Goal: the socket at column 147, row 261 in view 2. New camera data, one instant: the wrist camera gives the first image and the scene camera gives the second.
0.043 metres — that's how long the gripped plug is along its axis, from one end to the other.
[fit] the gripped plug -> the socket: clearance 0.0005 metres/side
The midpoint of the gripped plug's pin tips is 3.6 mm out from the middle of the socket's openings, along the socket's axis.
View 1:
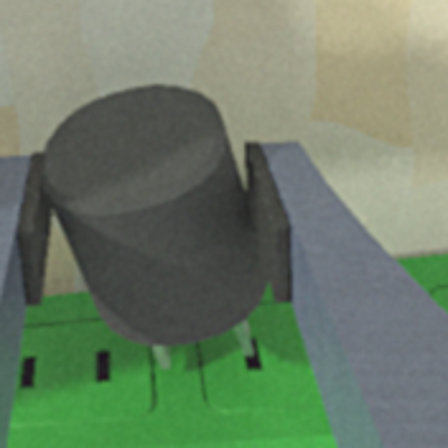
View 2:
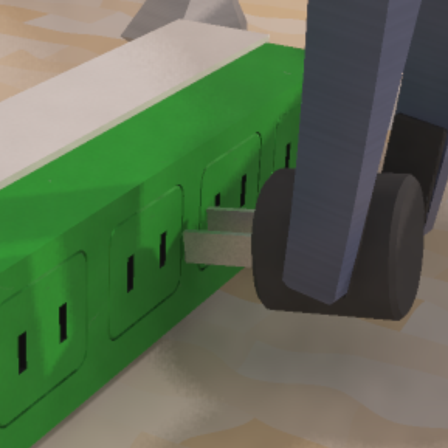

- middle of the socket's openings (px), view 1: (293, 350)
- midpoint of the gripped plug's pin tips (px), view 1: (205, 347)
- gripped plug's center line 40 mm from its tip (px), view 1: (133, 154)
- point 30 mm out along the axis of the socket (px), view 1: (270, 190)
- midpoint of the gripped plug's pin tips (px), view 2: (195, 233)
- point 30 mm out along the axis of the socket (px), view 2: (291, 298)
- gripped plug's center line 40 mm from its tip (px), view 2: (396, 247)
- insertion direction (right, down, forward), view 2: [-0.89, -0.25, 0.38]
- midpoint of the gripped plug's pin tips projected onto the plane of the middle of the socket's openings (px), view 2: (179, 230)
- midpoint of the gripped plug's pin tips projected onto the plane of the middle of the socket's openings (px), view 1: (208, 364)
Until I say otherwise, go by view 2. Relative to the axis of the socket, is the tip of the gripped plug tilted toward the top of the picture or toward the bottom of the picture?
down
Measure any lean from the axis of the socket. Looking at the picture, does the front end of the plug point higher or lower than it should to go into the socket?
lower
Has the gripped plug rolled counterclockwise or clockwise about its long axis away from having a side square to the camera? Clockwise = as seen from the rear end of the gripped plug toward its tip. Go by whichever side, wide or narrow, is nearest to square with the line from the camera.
counterclockwise
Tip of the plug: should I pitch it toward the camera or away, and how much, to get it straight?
Away, 3°
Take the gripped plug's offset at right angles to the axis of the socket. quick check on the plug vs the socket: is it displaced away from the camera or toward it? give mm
away from the camera, 11 mm
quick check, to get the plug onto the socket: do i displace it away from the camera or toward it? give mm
toward the camera, 11 mm
